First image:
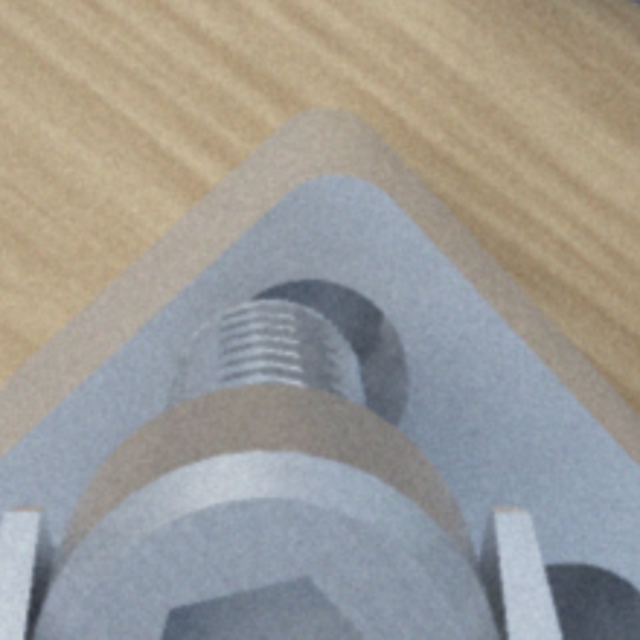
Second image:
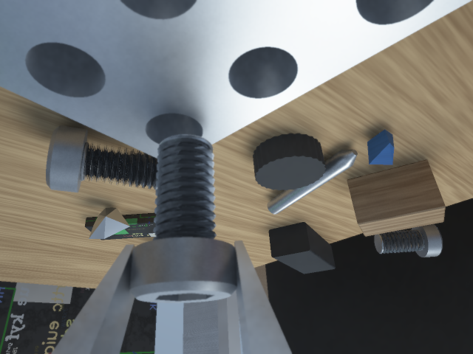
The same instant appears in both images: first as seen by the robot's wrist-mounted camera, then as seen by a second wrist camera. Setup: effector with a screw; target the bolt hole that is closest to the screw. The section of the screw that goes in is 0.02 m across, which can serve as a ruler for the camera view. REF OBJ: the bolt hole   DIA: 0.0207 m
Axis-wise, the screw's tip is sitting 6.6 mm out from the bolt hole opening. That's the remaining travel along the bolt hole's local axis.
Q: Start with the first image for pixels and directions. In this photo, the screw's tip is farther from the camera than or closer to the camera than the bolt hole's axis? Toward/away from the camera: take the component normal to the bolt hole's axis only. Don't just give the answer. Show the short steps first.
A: The first image: tip at [268, 396], bolt hole at [308, 379]
The second image: tip at [186, 148], bolt hole at [174, 131]
Let g be the gap along the axis, d the offset away from the first image's camera, and s the offset to the right in the first image
s ≈ -4.1 mm
In the first image it looks 1.3 mm out along the axis: 0.39 g + 0.92 d + 0.03 s = 1.3
In the second image it looks 5.6 mm out along the axis: 0.81 g - 0.58 d + 0.09 s = 5.6
Solving: g = 6.5 mm, d = -1.2 mm
So: Closer
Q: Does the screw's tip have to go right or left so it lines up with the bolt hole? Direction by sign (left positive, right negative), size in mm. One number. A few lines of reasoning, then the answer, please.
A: Tip at [268, 396], bolt hole at [308, 379]
Gap along the axis ≈ 6.6 mm
Pushed straight in, it lands at [268, 369]
Its miss has a component of 40.0 px left
Scale that way ≈ 9.72 px/mm
Offset = 40.0 / 9.72 = 4.1 mm
So: -4.1
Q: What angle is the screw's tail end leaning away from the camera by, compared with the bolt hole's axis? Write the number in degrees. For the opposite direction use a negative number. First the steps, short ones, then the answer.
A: If it were straight, the screw would be seen about 23° from end-on
It's seen about 21° from end-on
Its tail end leans 23 - 21 = 2° closer to the camera, so its tip points farther from the camera
So: -2
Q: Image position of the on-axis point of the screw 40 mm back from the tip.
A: [266, 622]
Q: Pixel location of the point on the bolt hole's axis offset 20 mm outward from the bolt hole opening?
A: [314, 474]
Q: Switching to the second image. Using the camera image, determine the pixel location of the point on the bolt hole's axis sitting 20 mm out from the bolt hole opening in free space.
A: [172, 180]
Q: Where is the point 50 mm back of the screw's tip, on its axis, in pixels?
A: [184, 295]
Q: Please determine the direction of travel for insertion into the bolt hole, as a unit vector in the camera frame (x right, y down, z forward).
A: [-0.05, -0.88, 0.48]
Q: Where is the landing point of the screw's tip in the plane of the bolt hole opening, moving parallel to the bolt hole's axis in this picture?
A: [186, 133]
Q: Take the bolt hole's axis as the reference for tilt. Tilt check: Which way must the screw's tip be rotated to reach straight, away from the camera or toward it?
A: The tip must be rotated 2° away from the camera.
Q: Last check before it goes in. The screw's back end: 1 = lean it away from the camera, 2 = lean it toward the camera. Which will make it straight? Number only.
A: 2
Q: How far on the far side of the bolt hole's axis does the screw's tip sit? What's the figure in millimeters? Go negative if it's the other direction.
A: +0.6
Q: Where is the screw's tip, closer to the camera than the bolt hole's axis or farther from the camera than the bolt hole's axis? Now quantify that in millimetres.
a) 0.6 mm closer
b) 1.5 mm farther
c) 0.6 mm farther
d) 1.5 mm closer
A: c
